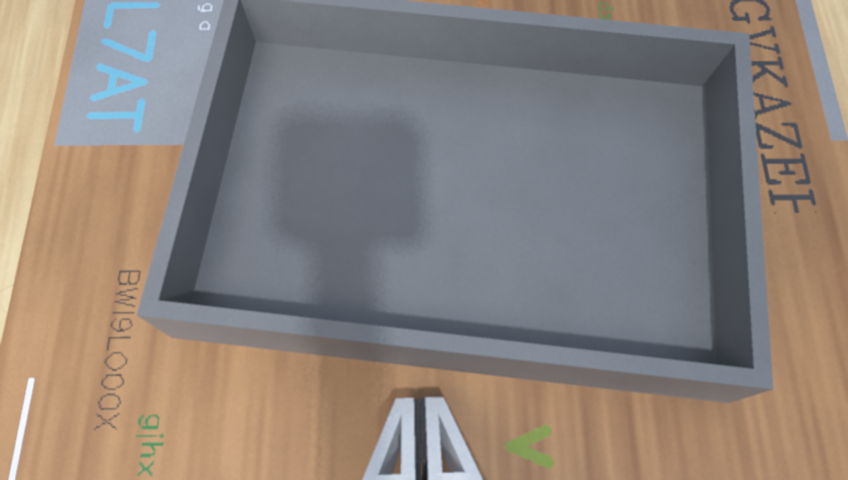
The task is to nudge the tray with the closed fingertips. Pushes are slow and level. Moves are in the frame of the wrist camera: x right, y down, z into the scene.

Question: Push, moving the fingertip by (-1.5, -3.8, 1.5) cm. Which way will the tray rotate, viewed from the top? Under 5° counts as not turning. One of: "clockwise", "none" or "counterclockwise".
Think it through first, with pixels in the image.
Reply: The push goes from (419, 409) to (362, 249).
In the image, it goes mostly up.
The center of mass is at (464, 190).
The push's line passes left of the center of mass.
Pushing up, left of the center of mass, turns it clockwise.
Answer: clockwise
